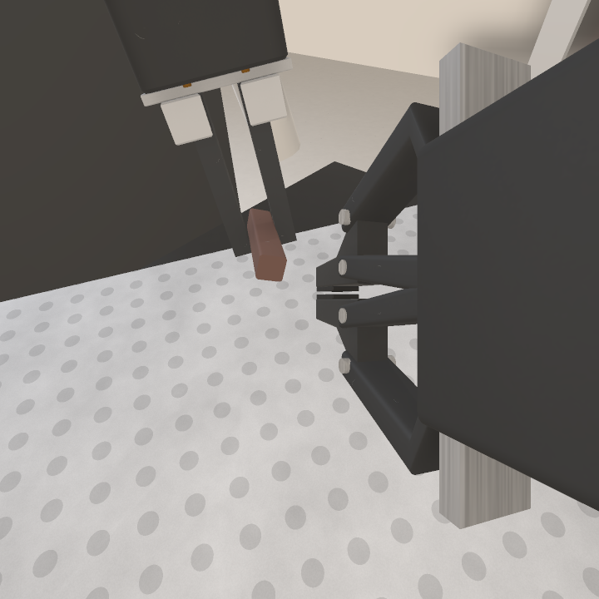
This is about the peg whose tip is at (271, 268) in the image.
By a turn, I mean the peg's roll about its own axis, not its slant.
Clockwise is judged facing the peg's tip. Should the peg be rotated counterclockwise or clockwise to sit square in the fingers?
Counterclockwise
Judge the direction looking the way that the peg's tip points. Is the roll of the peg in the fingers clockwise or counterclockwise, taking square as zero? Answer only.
Counterclockwise
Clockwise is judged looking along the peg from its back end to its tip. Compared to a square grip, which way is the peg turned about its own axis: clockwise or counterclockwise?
Counterclockwise
